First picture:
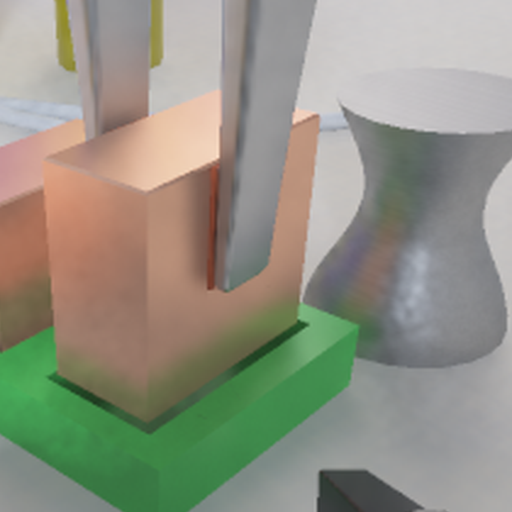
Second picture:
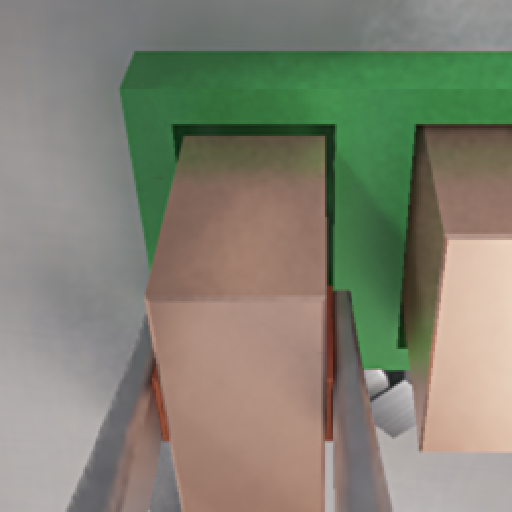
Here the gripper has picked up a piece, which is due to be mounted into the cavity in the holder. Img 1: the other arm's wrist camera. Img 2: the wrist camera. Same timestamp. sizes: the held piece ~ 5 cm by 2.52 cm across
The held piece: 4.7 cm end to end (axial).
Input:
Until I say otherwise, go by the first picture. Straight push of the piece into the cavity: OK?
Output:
Yes. It's lined up and straight, so slide it straight in.
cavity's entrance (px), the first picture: (182,350)
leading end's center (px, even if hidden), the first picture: (181,349)
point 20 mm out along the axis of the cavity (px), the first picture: (184,267)
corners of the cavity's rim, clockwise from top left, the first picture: (45,377), (208,283), (310,324), (149,435)
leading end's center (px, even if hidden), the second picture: (261,248)
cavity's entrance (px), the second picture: (260,248)
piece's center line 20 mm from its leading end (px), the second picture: (255,312)
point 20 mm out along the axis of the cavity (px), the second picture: (254,312)
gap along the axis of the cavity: 0.2 mm
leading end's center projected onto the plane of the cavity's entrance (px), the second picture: (261,247)
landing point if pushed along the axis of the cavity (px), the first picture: (181,350)
